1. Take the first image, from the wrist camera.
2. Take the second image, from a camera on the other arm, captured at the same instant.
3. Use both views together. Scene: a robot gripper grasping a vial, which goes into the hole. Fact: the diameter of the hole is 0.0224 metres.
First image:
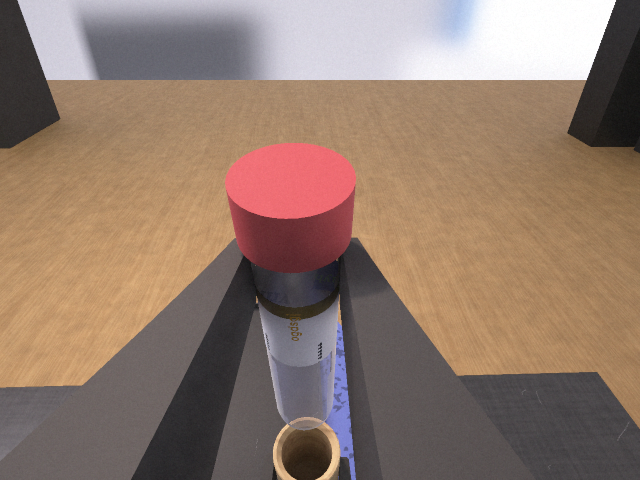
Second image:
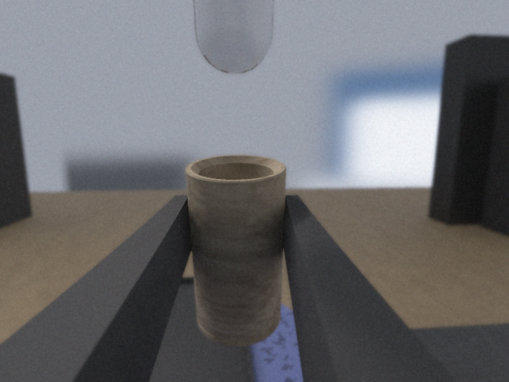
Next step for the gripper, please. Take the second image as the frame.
Shift the vial 7 mm to the near side. Then slide it straight in.
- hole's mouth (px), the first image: (306, 451)
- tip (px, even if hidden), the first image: (305, 410)
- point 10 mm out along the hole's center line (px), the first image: (306, 442)
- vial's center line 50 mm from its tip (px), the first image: (301, 343)
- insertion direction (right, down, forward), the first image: [0.00, 0.72, 0.69]
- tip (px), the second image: (234, 73)
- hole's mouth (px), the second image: (236, 166)
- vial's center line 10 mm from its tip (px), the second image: (234, 35)
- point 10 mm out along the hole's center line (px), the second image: (235, 131)
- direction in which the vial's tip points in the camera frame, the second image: [0.00, 0.94, 0.34]
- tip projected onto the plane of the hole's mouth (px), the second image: (236, 160)
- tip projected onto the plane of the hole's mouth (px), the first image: (307, 434)
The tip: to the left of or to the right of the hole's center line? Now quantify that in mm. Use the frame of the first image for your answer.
right, 1 mm
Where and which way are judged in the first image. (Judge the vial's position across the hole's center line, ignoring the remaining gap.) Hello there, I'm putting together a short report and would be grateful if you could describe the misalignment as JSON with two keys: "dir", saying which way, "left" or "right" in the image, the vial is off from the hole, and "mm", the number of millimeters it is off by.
{"dir": "right", "mm": 1}
